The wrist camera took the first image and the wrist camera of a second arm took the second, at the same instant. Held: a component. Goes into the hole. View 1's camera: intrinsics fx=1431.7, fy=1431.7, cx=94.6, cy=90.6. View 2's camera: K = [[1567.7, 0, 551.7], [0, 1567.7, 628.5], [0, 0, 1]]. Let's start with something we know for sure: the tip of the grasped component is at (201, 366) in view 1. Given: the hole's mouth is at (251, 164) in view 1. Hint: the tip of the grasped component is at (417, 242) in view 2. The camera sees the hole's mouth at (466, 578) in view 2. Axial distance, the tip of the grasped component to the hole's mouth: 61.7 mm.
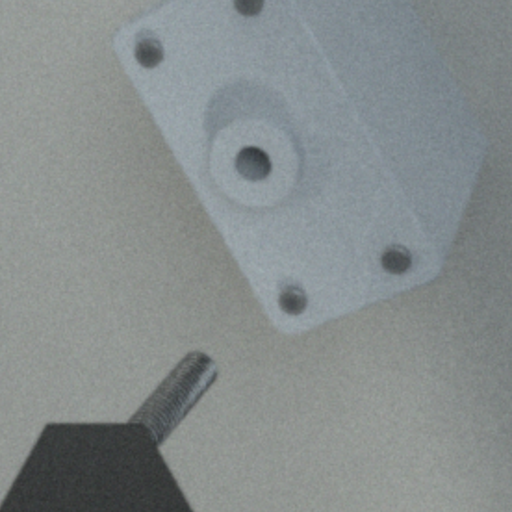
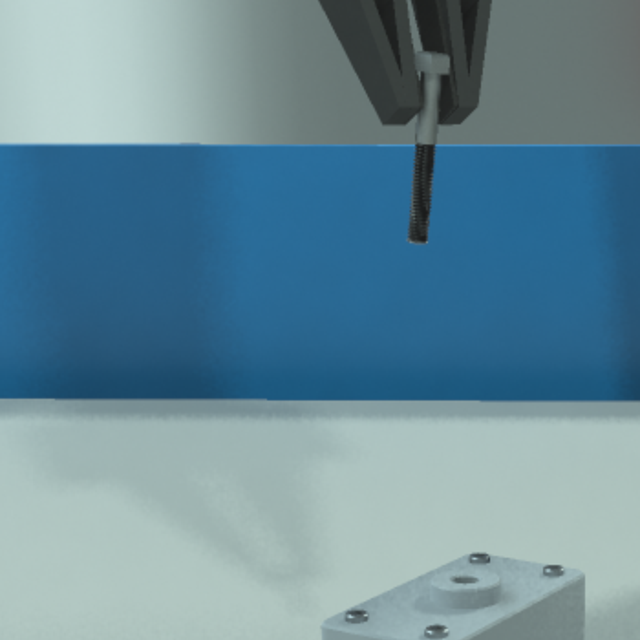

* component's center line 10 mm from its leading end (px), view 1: (156, 418)
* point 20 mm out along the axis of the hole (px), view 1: (209, 218)
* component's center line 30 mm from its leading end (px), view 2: (431, 70)
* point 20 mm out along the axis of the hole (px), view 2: (464, 476)
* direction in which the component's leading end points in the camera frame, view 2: [-0.12, 0.91, 0.40]
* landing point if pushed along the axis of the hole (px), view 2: (426, 564)
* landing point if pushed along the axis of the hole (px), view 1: (336, 157)

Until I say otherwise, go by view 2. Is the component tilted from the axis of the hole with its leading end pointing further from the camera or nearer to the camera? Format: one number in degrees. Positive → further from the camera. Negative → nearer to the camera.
5

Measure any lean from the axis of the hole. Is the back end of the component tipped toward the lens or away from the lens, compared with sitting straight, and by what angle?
Toward the lens, 5°

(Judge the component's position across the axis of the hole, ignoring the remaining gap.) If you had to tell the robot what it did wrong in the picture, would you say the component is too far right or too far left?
I'd say it's too far left.

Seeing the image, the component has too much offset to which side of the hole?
The left

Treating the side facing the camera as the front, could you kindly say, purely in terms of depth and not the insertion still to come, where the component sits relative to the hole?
Behind it

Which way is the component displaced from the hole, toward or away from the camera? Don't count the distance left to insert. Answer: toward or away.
away

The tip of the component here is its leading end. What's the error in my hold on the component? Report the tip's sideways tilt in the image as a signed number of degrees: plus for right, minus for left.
-6°

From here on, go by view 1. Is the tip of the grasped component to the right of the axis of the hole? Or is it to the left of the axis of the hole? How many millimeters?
right, 12.1 mm

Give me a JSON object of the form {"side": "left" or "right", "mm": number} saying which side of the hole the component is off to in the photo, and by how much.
{"side": "right", "mm": 12.1}
